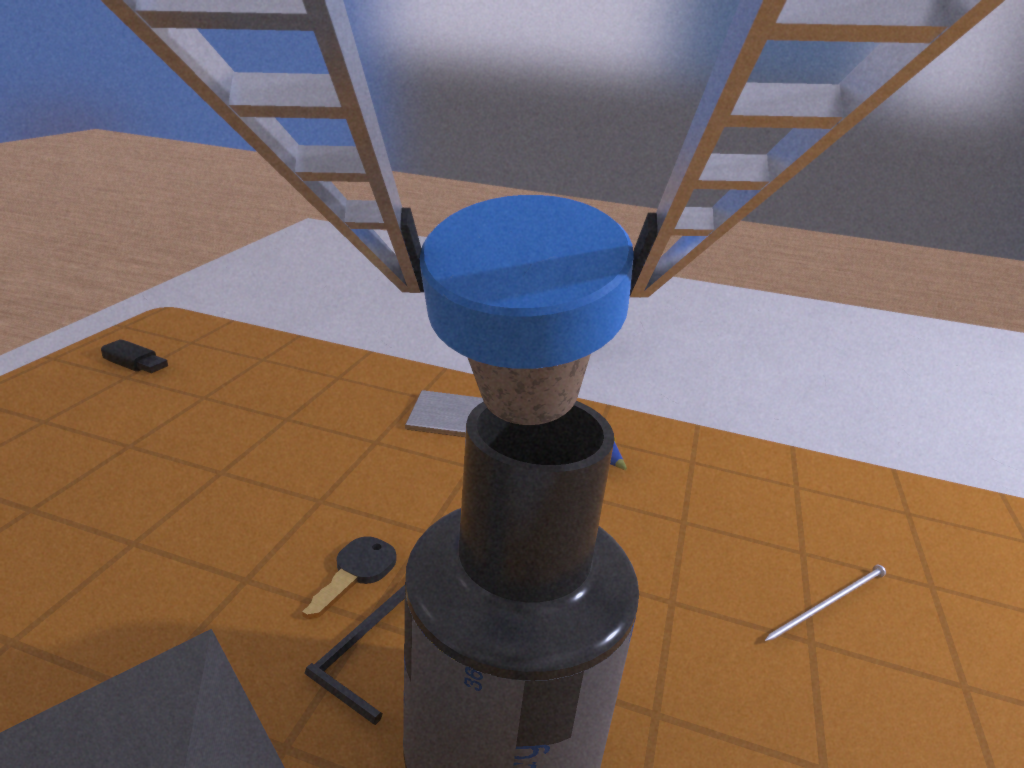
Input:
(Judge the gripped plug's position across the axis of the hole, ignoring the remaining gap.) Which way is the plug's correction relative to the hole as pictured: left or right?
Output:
Right

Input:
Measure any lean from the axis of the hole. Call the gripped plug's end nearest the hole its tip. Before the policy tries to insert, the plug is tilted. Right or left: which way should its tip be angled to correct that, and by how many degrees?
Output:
Left, 5 degrees

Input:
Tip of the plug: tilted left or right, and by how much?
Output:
Right by 5°

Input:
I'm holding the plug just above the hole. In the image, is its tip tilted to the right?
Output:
Yes

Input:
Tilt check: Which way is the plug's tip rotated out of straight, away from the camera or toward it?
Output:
The tip is rotated 16° away from the camera.

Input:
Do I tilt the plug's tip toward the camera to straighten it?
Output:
Yes.
